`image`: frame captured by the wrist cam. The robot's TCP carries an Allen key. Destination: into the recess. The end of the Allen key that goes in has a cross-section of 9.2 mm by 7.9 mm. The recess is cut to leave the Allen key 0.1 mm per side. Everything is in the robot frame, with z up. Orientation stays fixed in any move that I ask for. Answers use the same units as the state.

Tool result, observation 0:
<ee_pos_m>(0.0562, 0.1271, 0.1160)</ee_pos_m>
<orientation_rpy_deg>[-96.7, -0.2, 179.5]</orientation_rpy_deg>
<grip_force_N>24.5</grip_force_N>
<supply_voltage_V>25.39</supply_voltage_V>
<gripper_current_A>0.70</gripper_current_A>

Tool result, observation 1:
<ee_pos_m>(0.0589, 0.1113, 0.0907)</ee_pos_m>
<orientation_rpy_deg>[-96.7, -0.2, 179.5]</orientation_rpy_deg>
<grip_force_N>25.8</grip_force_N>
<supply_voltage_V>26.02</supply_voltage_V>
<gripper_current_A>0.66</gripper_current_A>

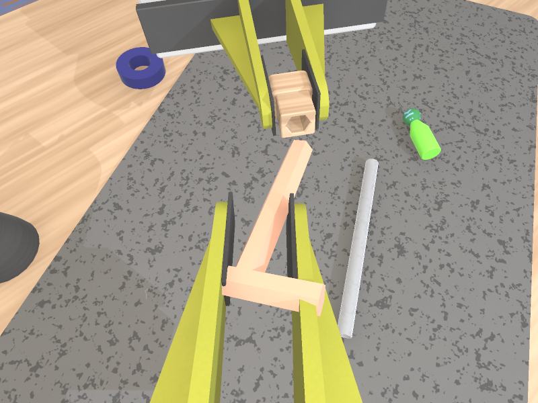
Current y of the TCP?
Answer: 0.1113 m
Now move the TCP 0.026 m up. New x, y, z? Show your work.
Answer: Now at (0.0589, 0.1113, 0.0907)
Move by (0.0000, 0.0000, 0.0260)
x: 0.0589 + 0.0000 = 0.0589
y: 0.1113 + 0.0000 = 0.1113
z: 0.0907 + 0.0260 = 0.1167
So: (0.0589, 0.1113, 0.1167)
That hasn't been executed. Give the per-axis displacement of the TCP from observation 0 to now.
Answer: (0.0027, -0.0158, -0.0253)
